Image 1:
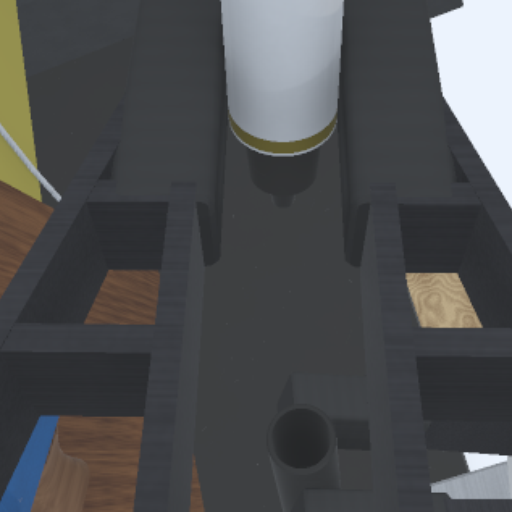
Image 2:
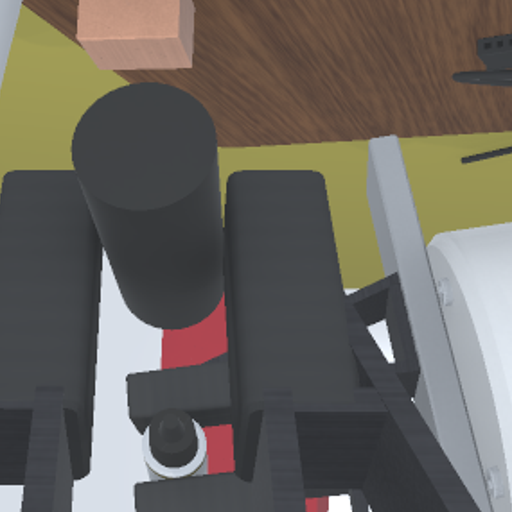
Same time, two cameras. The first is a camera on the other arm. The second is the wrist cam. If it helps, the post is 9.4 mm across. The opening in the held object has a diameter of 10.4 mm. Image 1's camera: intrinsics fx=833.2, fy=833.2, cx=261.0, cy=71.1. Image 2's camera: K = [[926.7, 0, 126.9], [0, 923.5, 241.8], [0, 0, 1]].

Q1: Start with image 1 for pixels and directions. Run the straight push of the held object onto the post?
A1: Not yet. Tilt the held object's tail end 5° left and 2° toward the camera, pivoting on its leading end. Move the held object 3 mm left and 3 mm away from the camera. Then push it straight on.

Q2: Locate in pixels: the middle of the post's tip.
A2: (283, 199)

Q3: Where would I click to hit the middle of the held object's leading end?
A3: (301, 437)

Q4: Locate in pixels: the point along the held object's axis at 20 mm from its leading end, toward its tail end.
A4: (308, 478)

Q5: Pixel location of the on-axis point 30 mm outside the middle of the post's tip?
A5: (284, 324)

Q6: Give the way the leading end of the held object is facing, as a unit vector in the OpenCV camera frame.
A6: [-0.10, -0.70, -0.70]

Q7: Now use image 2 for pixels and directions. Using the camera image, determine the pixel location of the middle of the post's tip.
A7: (170, 420)

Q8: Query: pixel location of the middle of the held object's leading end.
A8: (172, 279)

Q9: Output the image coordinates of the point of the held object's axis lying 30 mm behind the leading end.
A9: (145, 155)

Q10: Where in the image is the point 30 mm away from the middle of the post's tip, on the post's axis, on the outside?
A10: (161, 360)

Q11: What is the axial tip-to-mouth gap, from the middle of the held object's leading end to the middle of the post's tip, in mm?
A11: 63 mm

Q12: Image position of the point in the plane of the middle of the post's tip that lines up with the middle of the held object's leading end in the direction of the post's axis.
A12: (188, 435)

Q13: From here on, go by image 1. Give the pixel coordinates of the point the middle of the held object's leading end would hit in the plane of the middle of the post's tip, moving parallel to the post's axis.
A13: (306, 217)

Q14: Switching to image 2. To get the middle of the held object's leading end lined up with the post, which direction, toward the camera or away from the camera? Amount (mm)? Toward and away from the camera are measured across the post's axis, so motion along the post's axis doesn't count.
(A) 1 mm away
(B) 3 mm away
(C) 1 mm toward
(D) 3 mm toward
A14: B

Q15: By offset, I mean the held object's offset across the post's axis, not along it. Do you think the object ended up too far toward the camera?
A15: Yes
